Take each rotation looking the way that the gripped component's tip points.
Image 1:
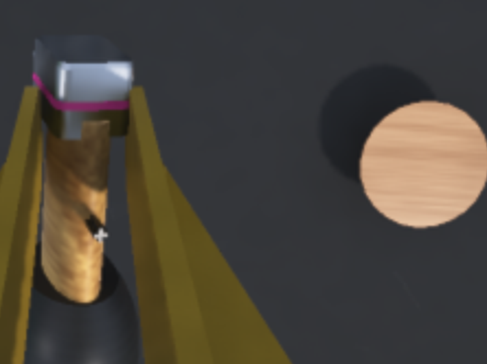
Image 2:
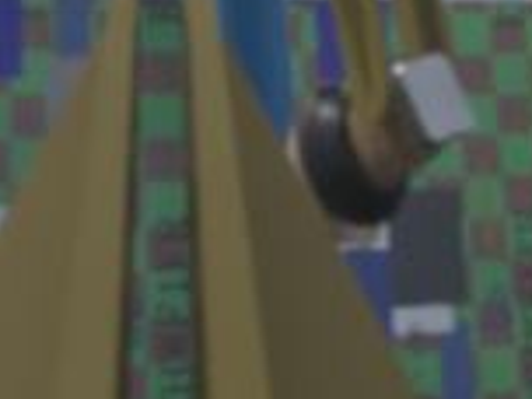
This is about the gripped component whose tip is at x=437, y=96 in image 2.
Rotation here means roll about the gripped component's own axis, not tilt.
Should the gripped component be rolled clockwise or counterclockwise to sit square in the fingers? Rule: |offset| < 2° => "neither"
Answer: counterclockwise
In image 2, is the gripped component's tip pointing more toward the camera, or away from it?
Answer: toward
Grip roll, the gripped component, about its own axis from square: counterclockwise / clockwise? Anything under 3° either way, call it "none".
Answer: clockwise
